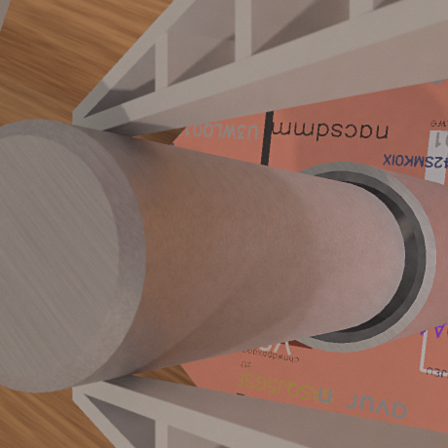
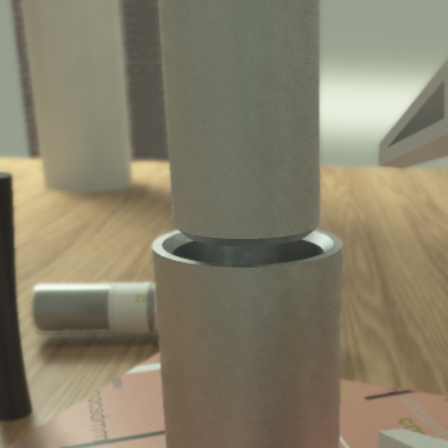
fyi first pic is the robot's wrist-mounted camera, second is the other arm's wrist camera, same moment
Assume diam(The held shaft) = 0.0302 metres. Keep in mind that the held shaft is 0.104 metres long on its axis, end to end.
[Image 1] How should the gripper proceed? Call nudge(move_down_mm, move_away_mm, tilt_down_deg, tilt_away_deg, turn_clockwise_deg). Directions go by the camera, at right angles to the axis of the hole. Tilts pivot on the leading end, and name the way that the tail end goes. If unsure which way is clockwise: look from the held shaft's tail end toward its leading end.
nudge(0.3, -0.1, 1, 0, 0)
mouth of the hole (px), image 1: x=336, y=257
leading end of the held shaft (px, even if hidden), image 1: x=331, y=255
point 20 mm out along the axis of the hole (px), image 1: x=302, y=258
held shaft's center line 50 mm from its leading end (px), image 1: x=228, y=255
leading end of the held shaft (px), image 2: x=248, y=231
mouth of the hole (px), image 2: x=249, y=242
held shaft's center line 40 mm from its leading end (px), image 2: x=241, y=28
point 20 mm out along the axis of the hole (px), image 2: x=247, y=146
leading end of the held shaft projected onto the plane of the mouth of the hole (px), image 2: x=248, y=242
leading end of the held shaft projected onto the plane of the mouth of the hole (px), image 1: x=335, y=255
